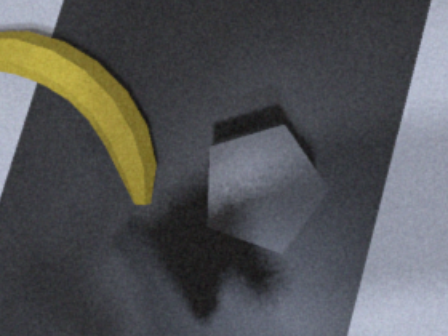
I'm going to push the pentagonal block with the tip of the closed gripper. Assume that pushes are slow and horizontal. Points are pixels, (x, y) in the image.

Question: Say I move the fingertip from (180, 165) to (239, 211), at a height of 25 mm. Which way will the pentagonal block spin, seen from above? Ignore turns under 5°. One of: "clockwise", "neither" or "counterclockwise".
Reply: counterclockwise
